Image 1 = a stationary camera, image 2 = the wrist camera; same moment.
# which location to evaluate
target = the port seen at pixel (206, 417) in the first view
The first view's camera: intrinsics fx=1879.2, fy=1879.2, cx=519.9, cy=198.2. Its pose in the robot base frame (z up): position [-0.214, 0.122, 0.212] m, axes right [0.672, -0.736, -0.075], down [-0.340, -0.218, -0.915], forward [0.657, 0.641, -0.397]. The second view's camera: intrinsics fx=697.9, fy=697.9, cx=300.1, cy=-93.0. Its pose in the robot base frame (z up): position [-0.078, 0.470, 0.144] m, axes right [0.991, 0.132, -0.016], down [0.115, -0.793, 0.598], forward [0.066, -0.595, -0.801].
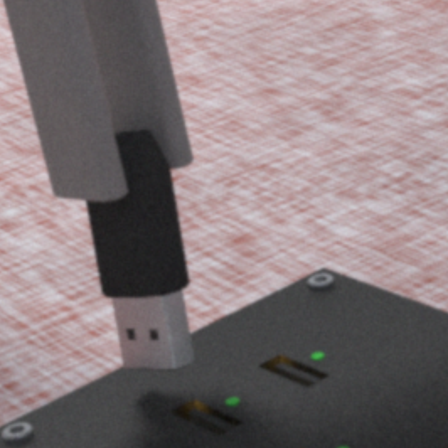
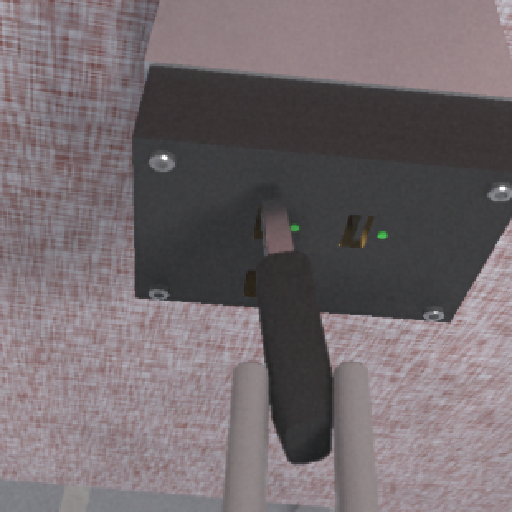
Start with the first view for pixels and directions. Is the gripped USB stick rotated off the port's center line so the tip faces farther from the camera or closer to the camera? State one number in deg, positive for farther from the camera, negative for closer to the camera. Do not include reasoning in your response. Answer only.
-16

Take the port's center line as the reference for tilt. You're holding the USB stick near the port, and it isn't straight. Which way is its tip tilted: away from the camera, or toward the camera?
toward

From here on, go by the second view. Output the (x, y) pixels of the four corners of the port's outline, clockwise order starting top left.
[258, 206], [284, 208], [276, 241], [252, 239]

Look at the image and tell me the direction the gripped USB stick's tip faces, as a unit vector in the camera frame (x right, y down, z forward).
[-0.17, -0.41, 0.90]

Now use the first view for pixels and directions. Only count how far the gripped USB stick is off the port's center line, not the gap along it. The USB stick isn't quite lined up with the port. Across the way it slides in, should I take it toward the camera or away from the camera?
toward

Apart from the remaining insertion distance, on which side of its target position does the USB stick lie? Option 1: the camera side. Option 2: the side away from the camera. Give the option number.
2

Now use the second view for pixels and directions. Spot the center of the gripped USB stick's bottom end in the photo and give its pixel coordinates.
[273, 222]

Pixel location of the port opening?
[268, 224]

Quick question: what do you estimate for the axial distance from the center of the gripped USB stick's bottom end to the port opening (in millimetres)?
5

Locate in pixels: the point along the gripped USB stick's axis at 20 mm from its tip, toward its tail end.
[290, 324]

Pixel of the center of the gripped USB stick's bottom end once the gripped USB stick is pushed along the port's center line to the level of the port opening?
[275, 194]

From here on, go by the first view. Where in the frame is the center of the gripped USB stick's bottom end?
[159, 366]

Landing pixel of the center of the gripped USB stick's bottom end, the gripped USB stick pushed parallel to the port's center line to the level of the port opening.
[164, 396]

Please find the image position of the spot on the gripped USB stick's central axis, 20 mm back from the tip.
[137, 241]

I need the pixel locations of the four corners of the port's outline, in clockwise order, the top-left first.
[168, 412], [193, 399], [244, 422], [219, 436]

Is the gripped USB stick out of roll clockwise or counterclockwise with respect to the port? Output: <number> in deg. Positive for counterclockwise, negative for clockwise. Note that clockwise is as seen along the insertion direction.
8

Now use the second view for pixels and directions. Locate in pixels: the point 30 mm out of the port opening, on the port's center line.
[258, 398]
